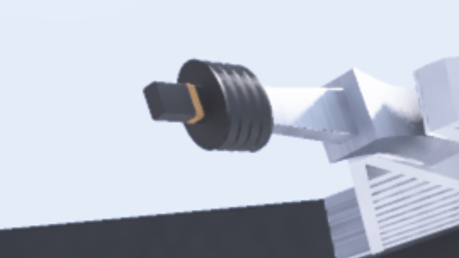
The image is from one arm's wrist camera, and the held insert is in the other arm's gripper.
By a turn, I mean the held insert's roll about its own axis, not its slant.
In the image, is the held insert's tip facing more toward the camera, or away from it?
Toward
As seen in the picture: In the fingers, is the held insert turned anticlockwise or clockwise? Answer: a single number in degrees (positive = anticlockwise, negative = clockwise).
5
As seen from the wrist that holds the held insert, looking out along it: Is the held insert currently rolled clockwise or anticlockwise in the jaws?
Clockwise
